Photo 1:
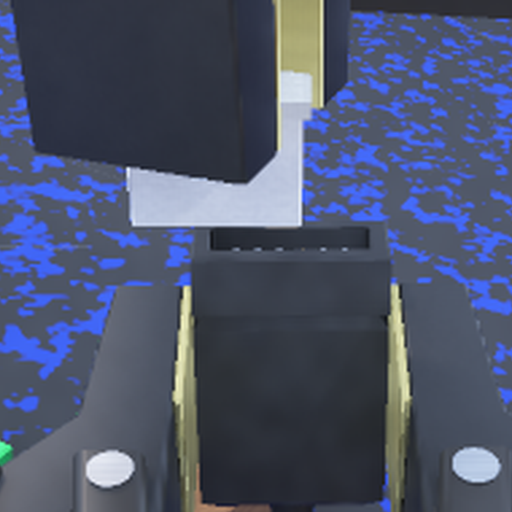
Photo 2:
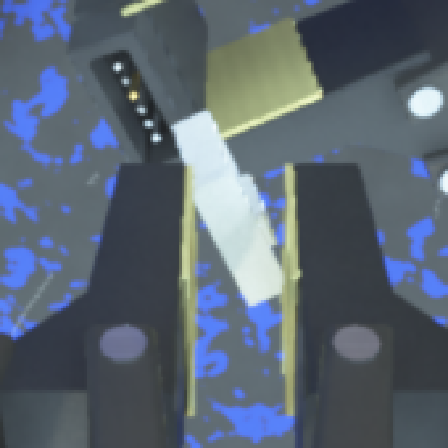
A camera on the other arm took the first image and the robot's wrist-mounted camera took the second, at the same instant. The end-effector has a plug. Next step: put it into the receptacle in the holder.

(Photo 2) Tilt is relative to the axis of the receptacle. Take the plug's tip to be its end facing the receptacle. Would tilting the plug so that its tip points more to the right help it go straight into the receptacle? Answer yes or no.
yes
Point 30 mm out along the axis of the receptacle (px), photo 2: [120, 265]
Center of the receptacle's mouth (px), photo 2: [136, 109]
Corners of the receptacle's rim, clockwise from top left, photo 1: [210, 228], [370, 226], [373, 249], [207, 250]
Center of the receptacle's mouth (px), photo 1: [290, 238]
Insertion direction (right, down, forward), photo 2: [-0.01, -0.60, 0.80]
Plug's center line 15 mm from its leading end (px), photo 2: [239, 236]
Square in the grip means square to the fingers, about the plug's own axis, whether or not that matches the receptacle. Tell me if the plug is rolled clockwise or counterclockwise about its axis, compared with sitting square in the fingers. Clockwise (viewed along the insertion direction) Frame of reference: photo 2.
Counterclockwise
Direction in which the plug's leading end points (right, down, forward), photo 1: [-0.01, 0.75, 0.66]
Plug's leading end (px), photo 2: [216, 169]
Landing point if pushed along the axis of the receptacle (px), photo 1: [219, 273]
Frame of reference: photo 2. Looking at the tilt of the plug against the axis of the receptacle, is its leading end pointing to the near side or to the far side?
Far side
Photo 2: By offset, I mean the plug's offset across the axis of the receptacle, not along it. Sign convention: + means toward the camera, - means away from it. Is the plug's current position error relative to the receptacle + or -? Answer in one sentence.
The error is -.
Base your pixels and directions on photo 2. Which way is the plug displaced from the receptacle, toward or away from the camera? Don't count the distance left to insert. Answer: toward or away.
away
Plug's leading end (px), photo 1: [217, 213]
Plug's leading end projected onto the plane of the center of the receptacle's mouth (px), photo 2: [216, 135]
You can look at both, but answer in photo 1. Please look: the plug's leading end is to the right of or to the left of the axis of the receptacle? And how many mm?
Left, 8.0 mm
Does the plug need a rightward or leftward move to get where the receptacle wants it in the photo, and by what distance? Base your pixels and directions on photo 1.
Rightward, 8.0 mm
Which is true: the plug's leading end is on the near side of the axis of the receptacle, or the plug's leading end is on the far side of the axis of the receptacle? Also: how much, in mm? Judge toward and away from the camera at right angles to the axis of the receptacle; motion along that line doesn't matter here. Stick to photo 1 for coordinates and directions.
Near side, 8.0 mm
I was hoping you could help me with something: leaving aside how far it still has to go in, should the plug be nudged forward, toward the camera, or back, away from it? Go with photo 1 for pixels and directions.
back
